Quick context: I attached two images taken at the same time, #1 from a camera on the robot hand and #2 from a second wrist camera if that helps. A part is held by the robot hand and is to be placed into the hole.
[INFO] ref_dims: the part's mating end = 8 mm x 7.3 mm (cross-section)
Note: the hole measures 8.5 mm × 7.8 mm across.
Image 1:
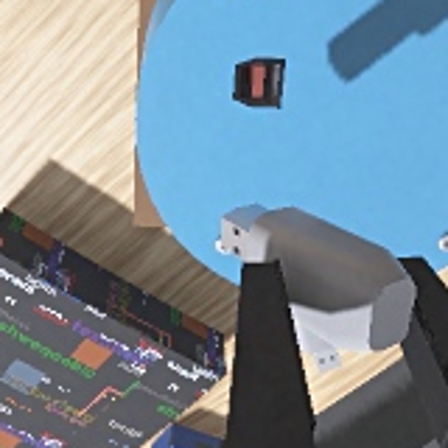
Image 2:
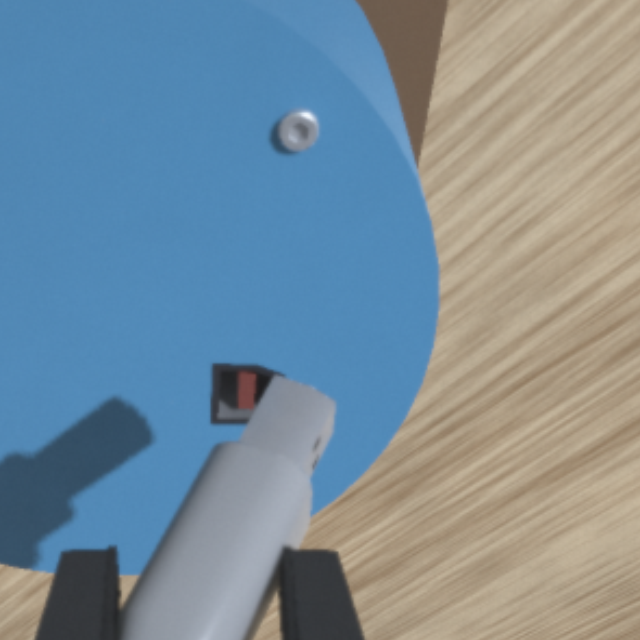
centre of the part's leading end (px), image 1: (238, 227)
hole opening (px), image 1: (258, 83)
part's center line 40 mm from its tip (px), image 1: (392, 315)
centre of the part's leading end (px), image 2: (305, 406)
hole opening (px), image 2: (246, 395)
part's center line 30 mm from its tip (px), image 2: (191, 620)
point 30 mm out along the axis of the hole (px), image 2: (254, 549)
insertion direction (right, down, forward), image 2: [0.00, -0.75, 0.66]
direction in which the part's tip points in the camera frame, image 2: [0.43, -0.80, 0.43]
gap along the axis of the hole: 24.9 mm
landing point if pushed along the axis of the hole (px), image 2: (292, 282)
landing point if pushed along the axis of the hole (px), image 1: (228, 163)
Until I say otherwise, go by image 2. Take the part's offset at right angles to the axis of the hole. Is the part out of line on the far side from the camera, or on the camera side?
On the camera side, 17.8 mm.
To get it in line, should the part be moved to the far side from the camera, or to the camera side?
To the far side from the camera, 17.8 mm.
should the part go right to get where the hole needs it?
no
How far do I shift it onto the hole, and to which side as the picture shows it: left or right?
7.2 mm to the left
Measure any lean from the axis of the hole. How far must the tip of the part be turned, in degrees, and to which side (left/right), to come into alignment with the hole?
26 degrees, left
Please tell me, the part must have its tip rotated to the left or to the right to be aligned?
To the left.
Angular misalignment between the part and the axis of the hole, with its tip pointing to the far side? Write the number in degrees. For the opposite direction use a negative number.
-10
